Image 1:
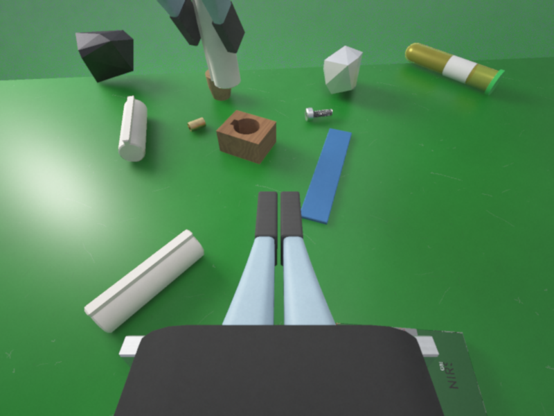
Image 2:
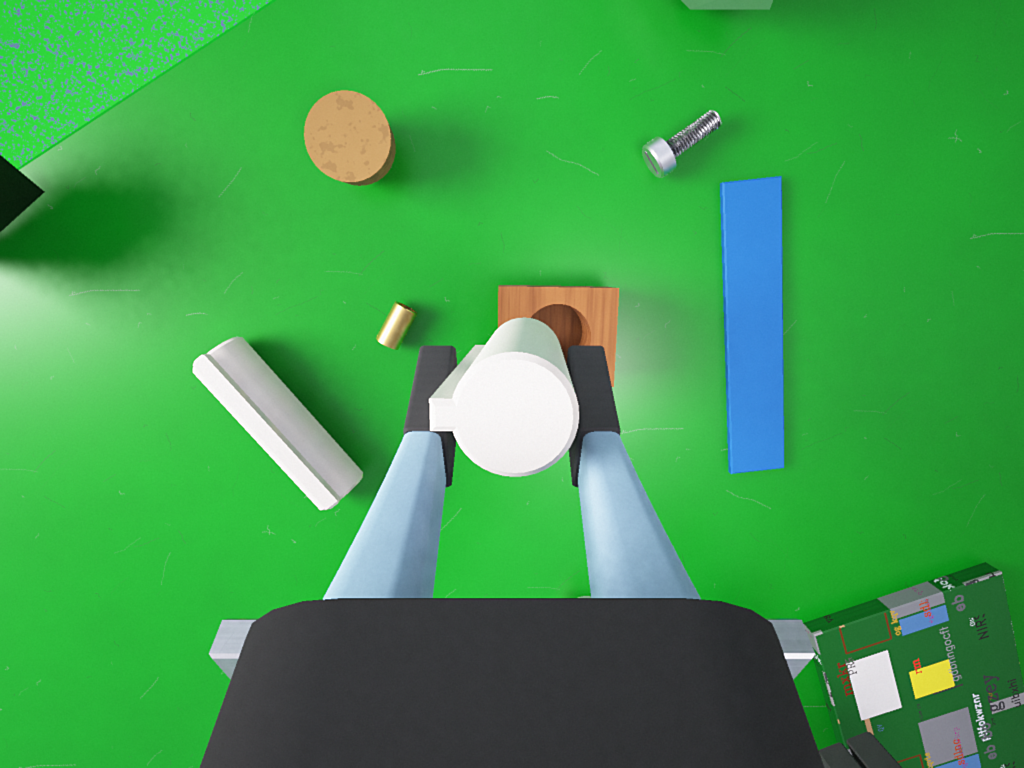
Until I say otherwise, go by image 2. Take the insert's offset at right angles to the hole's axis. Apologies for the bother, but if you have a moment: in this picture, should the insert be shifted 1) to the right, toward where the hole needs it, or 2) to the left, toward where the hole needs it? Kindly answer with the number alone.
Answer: 1
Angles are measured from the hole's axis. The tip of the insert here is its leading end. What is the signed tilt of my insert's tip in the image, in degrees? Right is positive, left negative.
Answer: 4°
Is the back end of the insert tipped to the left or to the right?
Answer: left
